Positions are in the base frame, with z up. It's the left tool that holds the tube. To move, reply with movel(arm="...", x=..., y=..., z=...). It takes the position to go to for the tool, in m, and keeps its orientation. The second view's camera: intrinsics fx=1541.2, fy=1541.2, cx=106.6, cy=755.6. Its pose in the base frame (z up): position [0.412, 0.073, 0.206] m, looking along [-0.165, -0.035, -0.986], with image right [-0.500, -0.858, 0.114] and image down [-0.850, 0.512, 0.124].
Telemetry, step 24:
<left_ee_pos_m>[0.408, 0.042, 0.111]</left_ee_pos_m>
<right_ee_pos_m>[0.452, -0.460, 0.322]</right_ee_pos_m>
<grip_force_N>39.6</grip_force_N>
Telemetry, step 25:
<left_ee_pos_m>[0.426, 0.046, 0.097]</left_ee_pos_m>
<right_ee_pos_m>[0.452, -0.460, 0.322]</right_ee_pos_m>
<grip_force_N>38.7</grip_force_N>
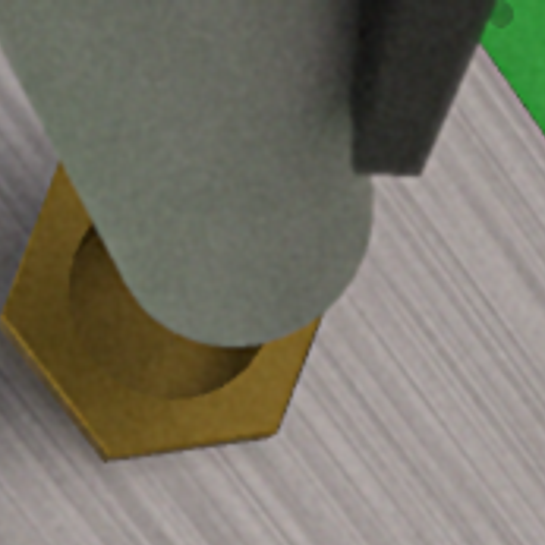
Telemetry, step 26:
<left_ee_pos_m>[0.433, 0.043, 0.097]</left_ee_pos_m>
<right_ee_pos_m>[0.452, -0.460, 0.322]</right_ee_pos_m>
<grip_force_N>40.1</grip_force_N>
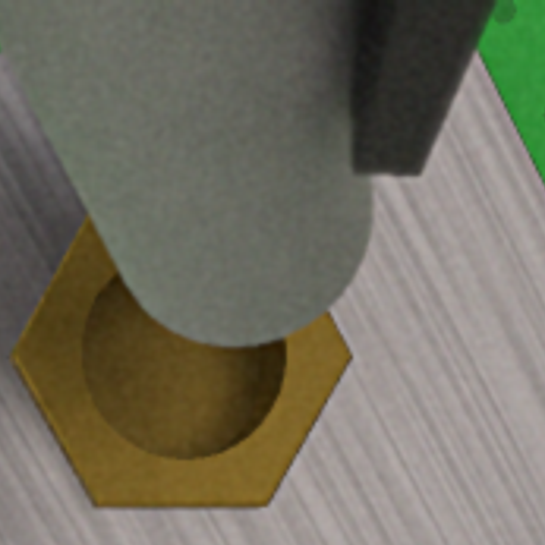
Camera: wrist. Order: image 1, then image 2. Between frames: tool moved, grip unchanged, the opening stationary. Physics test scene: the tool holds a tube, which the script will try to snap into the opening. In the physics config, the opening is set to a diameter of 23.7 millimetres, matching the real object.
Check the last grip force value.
40.1 N

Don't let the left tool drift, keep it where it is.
movel(arm="left", x=0.433, y=0.043, z=0.097)
